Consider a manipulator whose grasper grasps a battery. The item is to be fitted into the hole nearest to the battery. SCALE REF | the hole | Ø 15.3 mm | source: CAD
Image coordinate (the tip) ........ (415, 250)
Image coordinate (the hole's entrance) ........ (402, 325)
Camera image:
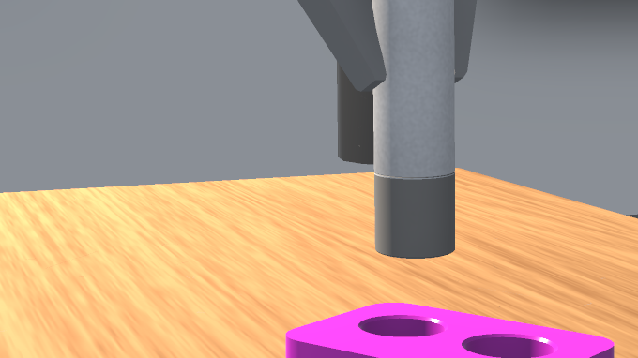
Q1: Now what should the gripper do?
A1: Shift the battery 0.0022 m left and 0.0027 m farther from the camera. Then slide it straight in.
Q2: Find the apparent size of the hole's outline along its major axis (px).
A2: 84
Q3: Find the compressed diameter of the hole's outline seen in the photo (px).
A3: 21
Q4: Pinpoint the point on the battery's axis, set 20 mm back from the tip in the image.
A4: (414, 140)
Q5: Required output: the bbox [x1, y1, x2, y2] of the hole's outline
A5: [361, 315, 444, 336]
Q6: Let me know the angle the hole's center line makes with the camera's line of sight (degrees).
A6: 76
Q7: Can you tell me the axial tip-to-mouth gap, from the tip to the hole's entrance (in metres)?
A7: 0.0145
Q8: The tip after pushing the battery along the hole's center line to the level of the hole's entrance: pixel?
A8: (415, 329)
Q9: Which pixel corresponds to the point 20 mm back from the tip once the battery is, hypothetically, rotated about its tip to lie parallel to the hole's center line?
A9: (414, 140)
